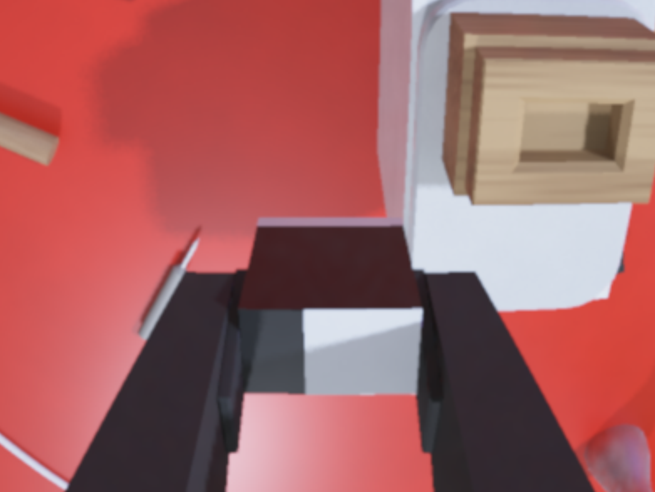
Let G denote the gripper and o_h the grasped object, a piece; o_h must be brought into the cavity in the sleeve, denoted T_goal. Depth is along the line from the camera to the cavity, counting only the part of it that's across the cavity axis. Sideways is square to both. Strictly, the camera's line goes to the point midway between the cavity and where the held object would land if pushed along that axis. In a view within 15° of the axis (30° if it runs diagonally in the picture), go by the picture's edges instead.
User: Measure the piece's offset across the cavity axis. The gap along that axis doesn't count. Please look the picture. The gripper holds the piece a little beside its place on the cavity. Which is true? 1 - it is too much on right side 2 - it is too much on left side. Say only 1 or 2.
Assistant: 2
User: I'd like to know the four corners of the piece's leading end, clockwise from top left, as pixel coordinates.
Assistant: [258, 217], [401, 217], [399, 289], [261, 289]
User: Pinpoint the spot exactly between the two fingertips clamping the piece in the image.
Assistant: [330, 297]
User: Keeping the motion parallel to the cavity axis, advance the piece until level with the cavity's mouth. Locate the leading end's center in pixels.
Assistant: [330, 128]
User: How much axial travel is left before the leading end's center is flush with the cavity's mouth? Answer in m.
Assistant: 0.0403 m
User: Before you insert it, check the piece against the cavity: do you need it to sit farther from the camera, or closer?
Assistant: Farther
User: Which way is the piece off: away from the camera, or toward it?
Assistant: toward
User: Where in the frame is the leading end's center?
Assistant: [330, 254]
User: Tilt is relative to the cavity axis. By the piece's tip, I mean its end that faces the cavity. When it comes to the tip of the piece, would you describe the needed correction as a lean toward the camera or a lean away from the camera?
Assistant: Toward
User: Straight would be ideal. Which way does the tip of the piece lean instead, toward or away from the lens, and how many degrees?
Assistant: Away from the lens, 6°
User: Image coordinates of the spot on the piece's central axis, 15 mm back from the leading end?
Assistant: [330, 317]
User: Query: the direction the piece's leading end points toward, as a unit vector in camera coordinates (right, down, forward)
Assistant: [0.01, -0.29, 0.96]
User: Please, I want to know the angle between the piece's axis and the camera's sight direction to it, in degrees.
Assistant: 26
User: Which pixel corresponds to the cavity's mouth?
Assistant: [573, 136]
